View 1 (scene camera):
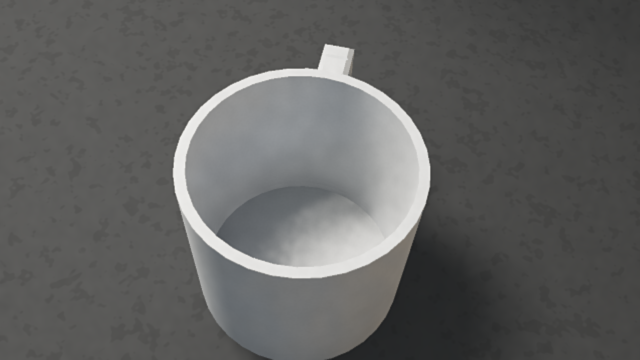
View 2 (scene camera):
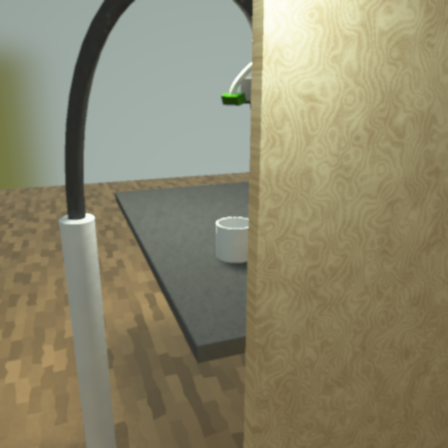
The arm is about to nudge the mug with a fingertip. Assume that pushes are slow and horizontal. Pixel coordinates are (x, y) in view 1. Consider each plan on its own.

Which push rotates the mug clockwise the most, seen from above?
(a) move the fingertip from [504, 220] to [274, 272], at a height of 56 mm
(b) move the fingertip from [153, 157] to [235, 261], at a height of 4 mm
(a)
